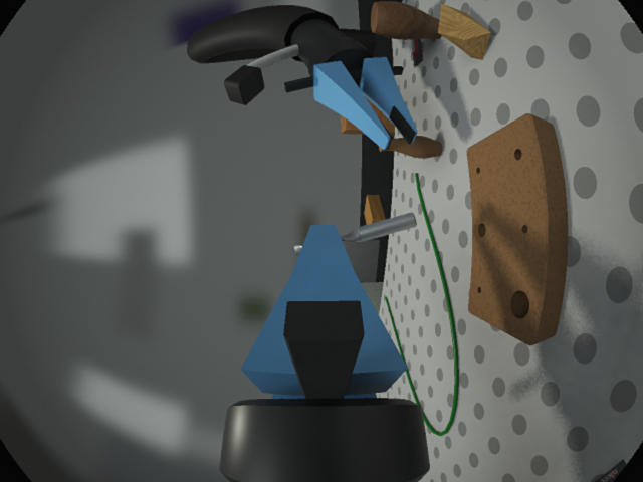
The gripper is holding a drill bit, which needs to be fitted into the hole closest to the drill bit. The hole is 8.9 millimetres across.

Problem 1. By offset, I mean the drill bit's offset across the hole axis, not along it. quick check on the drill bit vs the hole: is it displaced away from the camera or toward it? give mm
toward the camera, 3.7 mm
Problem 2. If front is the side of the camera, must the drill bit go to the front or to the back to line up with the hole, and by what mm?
To the back, 3.7 mm.
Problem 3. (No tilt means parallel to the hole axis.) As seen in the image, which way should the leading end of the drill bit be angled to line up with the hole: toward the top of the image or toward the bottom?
bottom
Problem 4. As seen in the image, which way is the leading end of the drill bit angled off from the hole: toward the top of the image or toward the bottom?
top
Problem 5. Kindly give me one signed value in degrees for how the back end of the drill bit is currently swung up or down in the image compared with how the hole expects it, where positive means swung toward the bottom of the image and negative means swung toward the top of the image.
+15.5°
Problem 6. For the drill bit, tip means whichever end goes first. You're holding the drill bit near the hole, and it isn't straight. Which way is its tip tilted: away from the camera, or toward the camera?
toward
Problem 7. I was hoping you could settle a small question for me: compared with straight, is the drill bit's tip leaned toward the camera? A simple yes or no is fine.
Yes
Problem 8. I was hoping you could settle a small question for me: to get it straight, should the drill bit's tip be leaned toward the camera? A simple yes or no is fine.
No
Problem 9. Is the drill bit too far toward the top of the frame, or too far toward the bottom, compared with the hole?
Too far toward the top
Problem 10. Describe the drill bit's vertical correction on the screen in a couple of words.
Move it down
